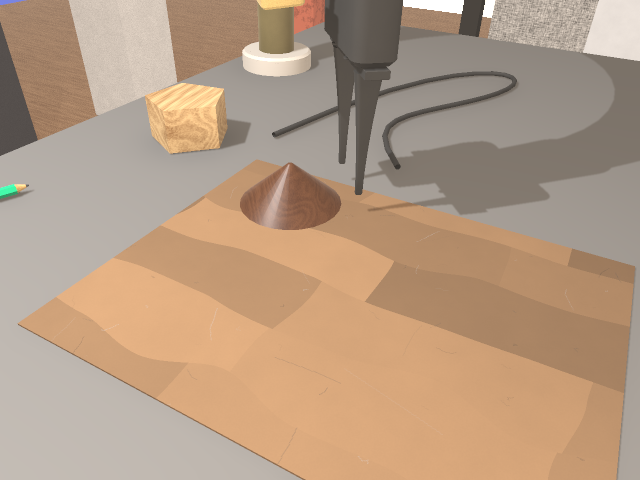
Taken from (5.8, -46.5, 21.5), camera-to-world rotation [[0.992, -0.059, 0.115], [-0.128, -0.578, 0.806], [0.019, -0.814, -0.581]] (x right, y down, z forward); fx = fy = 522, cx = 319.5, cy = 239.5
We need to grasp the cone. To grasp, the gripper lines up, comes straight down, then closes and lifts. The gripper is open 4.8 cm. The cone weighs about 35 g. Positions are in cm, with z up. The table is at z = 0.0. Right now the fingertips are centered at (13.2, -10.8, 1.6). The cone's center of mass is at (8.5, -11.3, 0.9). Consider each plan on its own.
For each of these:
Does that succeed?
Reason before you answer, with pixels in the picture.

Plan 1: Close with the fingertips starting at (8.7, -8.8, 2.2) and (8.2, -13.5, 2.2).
Open fingertips: (290, 162) and (289, 192)
Their height above the table: 2.2 cm
Way in: clear.
The fingers overlap it by 1.2 cm from their tips.
They meet a corner or a slope.
That's too steep for friction to hold.
Answer: No.

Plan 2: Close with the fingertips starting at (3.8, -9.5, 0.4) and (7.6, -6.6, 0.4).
Open fingertips: (230, 188) and (276, 169)
Their height above the table: 0.4 cm
Way in: clear.
Between the pads: nothing. They close 0.5 cm to the side of it.
Answer: No.
